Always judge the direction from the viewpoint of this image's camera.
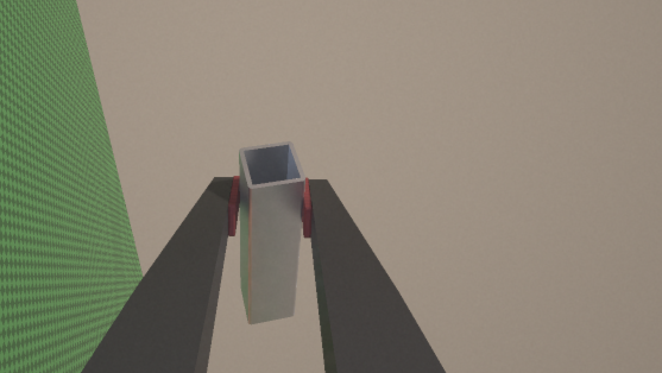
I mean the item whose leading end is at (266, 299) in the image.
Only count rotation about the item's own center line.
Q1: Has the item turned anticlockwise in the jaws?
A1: Yes
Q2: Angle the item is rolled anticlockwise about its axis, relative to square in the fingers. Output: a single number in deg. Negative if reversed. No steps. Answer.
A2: 14
